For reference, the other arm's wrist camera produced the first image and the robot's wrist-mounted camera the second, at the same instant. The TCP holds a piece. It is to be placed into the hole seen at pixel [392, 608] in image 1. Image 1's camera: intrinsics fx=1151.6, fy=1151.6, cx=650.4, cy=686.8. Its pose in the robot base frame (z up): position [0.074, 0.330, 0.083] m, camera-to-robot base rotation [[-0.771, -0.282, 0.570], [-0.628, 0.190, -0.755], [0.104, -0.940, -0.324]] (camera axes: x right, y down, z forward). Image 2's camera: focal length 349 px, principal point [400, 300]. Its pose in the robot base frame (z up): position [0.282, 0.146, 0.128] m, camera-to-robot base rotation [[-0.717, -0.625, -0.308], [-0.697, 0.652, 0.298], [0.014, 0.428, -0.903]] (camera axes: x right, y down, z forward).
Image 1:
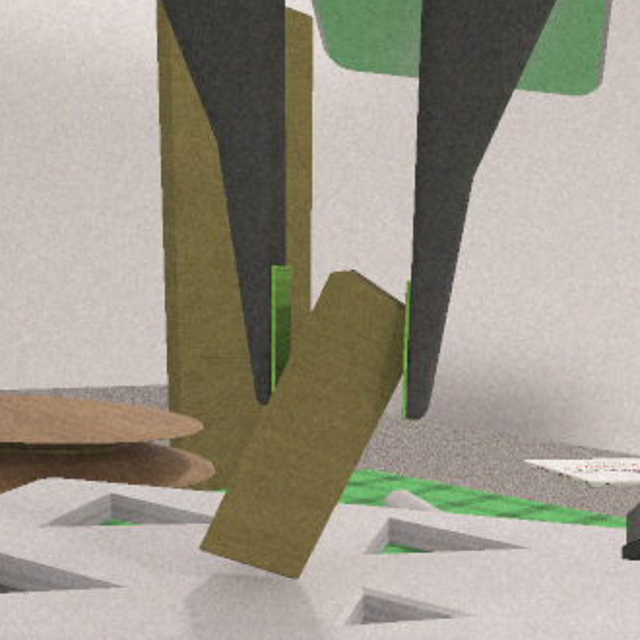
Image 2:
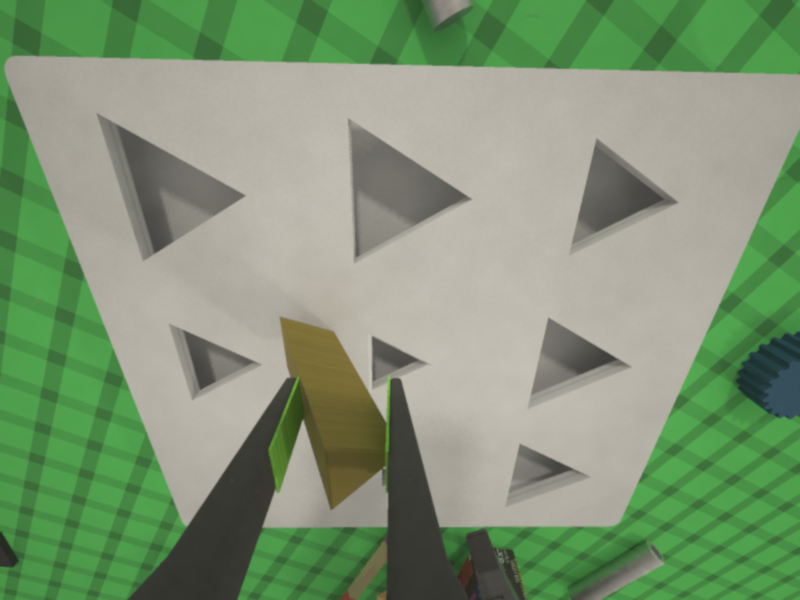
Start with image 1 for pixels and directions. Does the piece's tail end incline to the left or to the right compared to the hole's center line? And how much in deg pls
right, 24 deg
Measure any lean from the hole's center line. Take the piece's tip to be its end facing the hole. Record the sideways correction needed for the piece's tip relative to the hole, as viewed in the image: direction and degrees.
Right, 24°
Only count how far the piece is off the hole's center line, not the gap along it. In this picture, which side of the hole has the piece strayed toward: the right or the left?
It has strayed toward the left.
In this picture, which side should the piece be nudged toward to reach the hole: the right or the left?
It should be nudged toward the right.
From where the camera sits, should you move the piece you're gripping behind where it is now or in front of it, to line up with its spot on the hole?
In front
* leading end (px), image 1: [241, 552]
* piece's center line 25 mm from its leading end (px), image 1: [299, 435]
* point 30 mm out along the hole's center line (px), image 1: [397, 439]
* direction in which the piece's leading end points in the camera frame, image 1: [-0.51, 0.81, 0.28]
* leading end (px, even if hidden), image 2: [300, 337]
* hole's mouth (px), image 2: [390, 365]
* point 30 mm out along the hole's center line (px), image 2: [389, 428]
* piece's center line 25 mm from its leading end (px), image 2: [319, 383]
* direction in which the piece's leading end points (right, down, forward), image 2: [-0.43, -0.42, 0.80]
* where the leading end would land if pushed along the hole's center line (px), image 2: [303, 330]
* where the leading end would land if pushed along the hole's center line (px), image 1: [242, 575]
